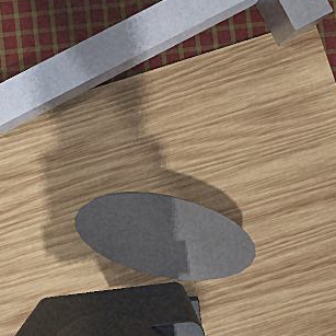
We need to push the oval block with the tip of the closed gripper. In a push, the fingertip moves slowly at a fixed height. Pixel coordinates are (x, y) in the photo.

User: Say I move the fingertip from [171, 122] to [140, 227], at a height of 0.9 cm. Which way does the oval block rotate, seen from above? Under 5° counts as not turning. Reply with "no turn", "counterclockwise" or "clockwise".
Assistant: counterclockwise
